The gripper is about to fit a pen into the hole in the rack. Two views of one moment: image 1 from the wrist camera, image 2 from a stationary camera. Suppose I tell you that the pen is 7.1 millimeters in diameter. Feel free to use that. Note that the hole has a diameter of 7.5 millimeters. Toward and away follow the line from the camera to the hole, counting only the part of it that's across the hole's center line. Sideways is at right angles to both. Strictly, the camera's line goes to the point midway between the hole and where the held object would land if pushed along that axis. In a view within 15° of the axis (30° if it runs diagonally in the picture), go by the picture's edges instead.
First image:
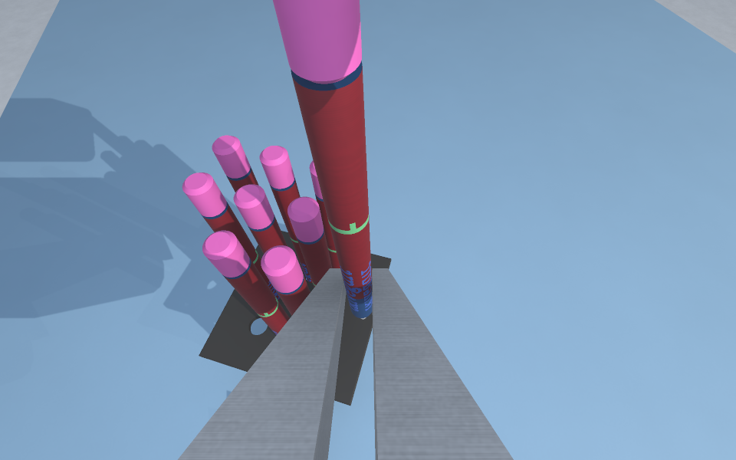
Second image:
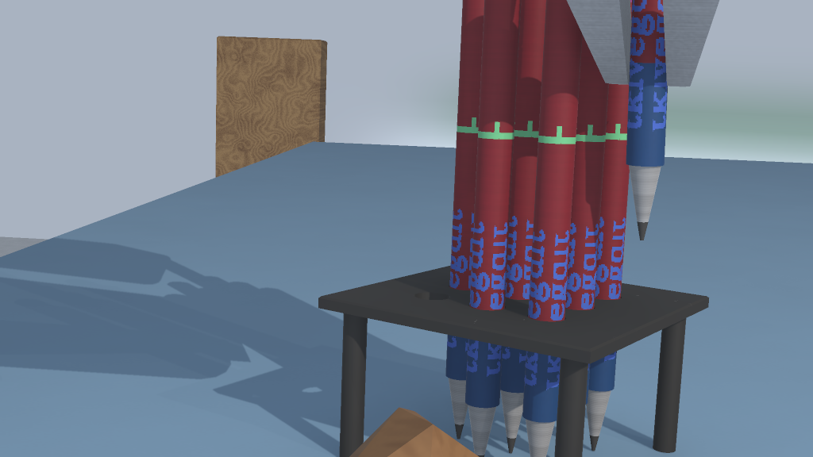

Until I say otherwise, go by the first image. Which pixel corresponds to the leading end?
[363, 319]
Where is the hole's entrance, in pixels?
[258, 325]
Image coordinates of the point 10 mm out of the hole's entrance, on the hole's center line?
[250, 317]
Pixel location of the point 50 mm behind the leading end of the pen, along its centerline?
[355, 261]
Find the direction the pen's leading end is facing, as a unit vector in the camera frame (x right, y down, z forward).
[0.03, 0.49, 0.87]
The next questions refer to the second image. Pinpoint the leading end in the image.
[641, 240]
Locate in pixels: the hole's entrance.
[432, 296]
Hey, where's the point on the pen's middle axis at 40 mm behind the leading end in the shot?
[650, 27]
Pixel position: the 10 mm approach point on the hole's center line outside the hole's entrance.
[434, 249]
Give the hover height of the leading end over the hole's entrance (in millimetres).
16 mm
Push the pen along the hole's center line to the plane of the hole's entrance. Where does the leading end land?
[635, 321]
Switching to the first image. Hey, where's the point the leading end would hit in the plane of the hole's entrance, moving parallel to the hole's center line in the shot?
[363, 331]
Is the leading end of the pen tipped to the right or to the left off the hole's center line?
right
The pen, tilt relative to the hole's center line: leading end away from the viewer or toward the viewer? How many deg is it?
away, 1 degree
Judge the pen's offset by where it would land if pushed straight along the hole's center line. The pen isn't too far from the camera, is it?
No, it isn't.
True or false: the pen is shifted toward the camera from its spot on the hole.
True
